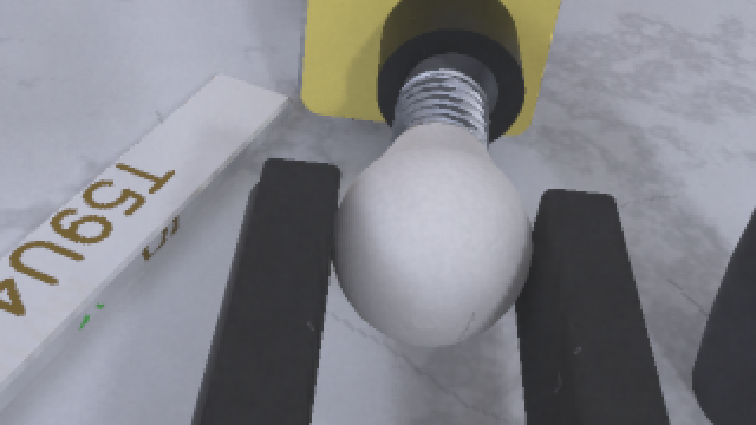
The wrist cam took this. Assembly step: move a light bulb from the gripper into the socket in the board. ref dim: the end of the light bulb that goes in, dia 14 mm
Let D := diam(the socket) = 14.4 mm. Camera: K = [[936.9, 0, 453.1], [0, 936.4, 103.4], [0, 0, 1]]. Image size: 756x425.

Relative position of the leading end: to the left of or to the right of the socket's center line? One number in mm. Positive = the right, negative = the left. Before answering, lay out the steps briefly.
Leading end at [443, 104], socket at [450, 93]
Gap along the axis ≈ 3.3 mm
Pushed straight in, it lands at [442, 92]
Its miss has a component of 7.9 px to the left
Scale that way ≈ 6.59 px/mm
Offset = 7.9 / 6.59 = 1.2 mm
So: -1.2
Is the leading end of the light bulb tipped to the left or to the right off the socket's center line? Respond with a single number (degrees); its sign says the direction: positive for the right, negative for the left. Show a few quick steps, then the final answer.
Leading end at [443, 104]
30 mm back along its center line: [432, 246]
If it were straight, that would be at [444, 243]
The difference has a component of 13.0 px to the left
At about 8.16 px/mm, that's 13.0 / 8.16 = 1.6 mm
Its back end leans asin(1.6 / 30) = 3° that way, so its leading end points to the right
So: 3
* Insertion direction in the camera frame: [-0.02, -0.56, 0.83]
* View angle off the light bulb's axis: 35 deg
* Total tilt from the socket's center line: 3 deg
